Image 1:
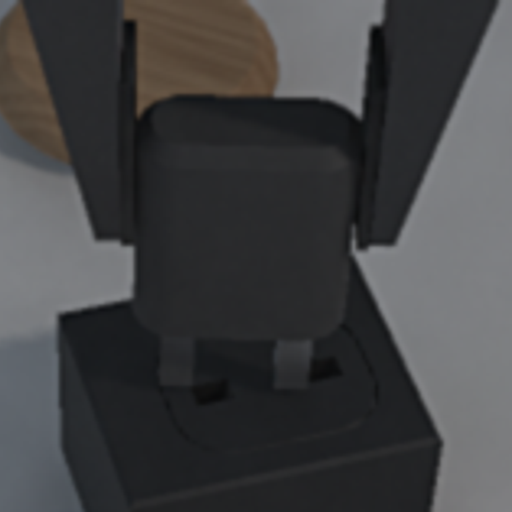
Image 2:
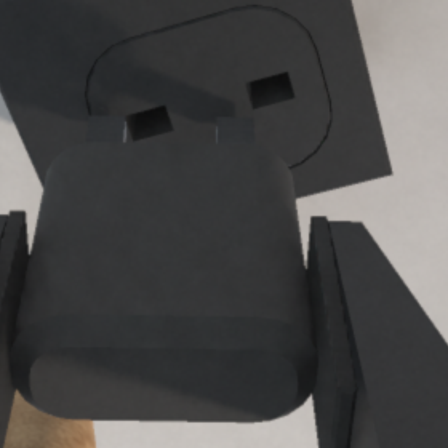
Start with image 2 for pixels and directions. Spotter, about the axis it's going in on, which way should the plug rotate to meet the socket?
Counterclockwise

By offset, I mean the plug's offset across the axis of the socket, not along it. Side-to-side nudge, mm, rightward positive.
7 mm

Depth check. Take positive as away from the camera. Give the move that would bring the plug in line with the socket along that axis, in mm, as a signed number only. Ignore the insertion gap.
-2

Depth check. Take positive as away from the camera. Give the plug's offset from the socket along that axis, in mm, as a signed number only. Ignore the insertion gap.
+2

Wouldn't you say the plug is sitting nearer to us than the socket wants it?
No
